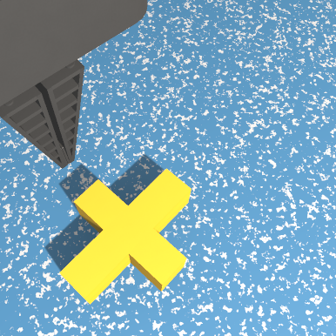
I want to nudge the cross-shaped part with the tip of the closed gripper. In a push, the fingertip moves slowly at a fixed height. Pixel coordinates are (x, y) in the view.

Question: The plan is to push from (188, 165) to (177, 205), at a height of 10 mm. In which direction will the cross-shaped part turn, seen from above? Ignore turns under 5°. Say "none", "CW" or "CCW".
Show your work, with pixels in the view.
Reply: In the view, it goes mostly down.
The center of mass is at (129, 234).
The push's line passes right of the center of mass.
Pushing down, right of the center of mass, turns it clockwise.
Answer: CW
